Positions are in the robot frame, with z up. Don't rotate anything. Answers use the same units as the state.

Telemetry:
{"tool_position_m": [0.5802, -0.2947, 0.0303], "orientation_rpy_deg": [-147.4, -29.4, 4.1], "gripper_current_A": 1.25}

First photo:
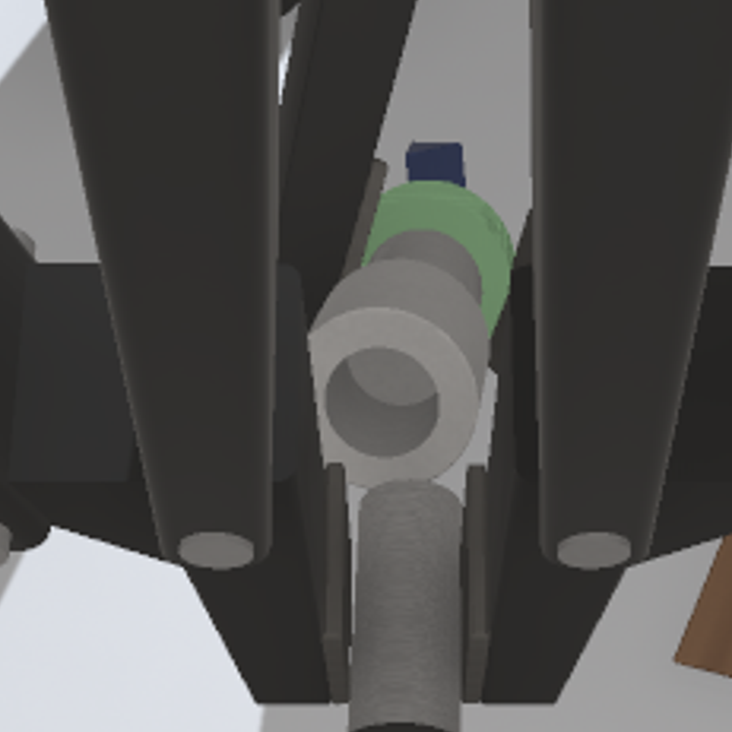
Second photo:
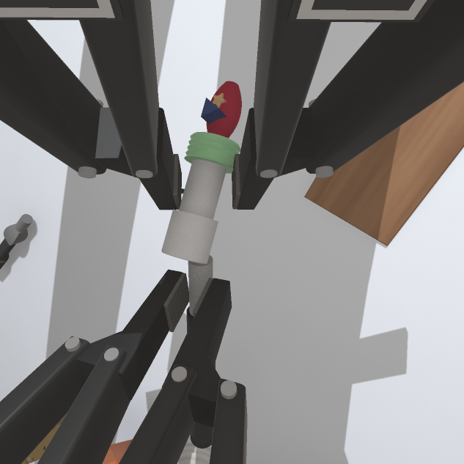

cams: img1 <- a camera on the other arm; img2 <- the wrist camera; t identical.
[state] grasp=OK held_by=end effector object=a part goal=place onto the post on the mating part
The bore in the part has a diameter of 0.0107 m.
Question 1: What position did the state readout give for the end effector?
[0.5802, -0.2947, 0.0303]
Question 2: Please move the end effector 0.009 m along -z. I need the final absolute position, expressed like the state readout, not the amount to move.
[0.5802, -0.2947, 0.0213]
